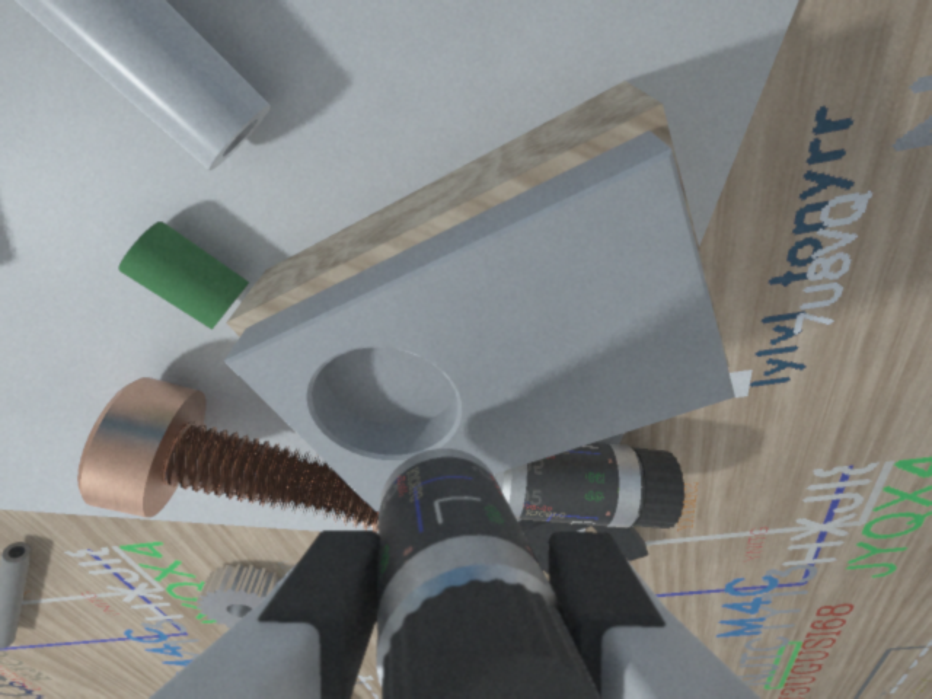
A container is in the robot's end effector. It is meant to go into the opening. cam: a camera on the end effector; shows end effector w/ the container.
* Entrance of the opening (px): [384, 408]
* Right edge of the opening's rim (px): [457, 417]
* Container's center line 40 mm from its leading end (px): [473, 643]
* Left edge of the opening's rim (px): [310, 399]
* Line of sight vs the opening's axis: 44°
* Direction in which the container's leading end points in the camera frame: [-0.17, -0.19, 0.97]
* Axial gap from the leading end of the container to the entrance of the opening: 12.4 mm
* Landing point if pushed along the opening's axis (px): [442, 457]
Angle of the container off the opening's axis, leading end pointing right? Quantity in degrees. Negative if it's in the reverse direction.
-6
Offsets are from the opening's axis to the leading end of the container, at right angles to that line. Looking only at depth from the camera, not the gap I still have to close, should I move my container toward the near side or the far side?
Toward the near side.
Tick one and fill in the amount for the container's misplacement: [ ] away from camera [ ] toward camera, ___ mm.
Away from camera, 13.5 mm
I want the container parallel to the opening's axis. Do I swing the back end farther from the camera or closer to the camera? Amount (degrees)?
Farther, 27°
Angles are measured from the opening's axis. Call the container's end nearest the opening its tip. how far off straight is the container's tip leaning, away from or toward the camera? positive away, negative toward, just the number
+27°
